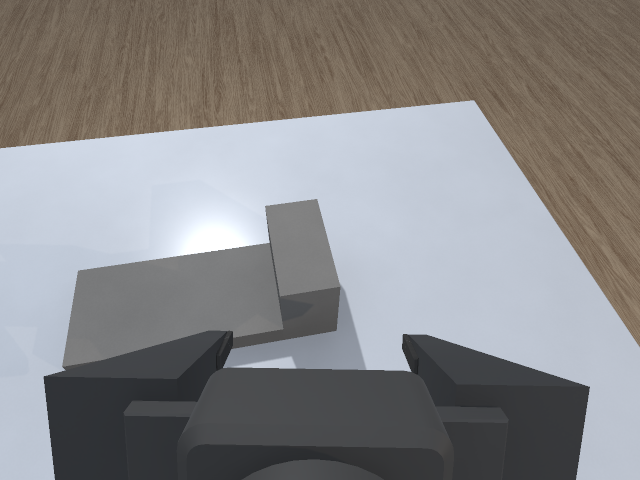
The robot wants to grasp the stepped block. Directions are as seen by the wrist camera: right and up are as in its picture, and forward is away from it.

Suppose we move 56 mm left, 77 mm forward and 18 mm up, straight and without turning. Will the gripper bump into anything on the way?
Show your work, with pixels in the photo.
Path of the gripper's tip: [317, 339] to [216, 275]
Height above the table: 49 mm to -1 mm
After 43 mm, a finger hits the stepped block at [334, 300].
Answer: Yes

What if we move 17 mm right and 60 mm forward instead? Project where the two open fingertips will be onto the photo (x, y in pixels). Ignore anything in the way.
[289, 312] and [413, 314]

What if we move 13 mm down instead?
[233, 373] and [402, 376]

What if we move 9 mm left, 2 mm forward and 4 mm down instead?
[210, 347] and [377, 350]

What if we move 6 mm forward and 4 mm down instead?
[236, 345] and [399, 348]
